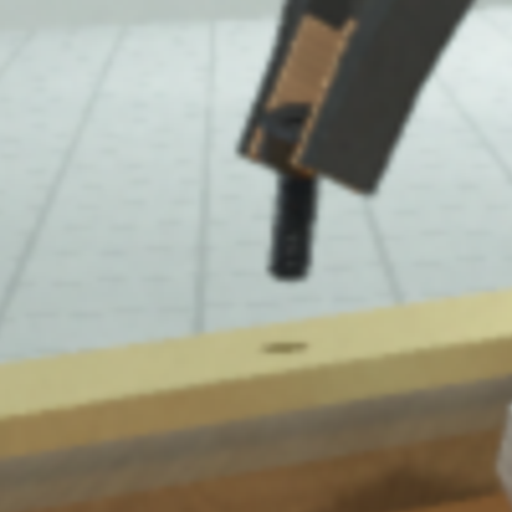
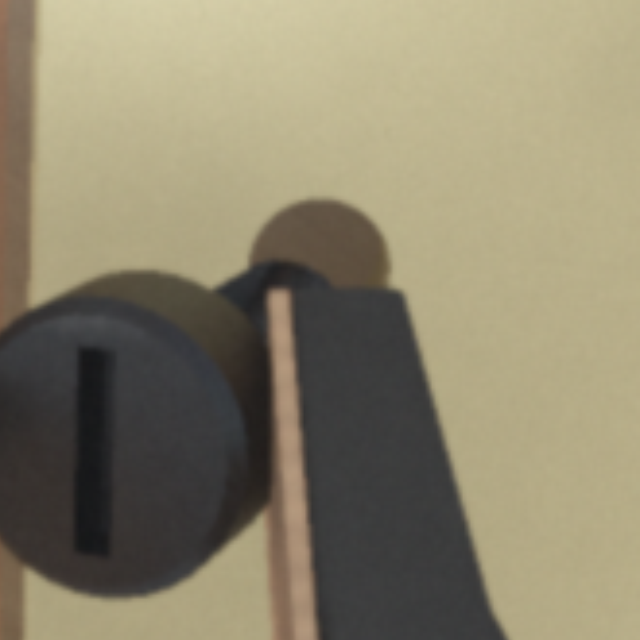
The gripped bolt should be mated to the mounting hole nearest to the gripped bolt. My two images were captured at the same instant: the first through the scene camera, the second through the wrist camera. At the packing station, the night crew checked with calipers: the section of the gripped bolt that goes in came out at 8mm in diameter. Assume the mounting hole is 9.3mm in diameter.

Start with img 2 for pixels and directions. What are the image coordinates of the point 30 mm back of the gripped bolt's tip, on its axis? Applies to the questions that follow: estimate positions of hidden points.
[99, 448]

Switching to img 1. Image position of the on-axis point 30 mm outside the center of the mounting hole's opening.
[276, 182]

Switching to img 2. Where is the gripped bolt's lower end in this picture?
[286, 322]

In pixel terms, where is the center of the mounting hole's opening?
[319, 268]

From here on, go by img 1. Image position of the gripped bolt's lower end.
[288, 272]

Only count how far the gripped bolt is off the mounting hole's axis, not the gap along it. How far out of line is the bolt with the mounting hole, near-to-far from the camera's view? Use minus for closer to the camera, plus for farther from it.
-2.7 mm

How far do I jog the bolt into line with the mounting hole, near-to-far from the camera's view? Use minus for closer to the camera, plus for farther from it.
+2.7 mm

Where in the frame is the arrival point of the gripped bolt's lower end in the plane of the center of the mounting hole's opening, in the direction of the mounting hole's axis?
[292, 350]

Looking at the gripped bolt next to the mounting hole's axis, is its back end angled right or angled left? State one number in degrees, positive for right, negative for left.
8

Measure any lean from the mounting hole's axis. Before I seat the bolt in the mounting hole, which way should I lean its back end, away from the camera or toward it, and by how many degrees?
Away from the camera, by 20 degrees.

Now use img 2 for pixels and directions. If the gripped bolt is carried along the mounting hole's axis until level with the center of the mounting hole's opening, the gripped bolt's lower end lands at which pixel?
[272, 267]

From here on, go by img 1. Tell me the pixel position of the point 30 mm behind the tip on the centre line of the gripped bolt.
[305, 122]

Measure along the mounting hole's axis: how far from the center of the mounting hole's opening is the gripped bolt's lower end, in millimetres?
14.0 mm

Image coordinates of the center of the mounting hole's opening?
[284, 347]
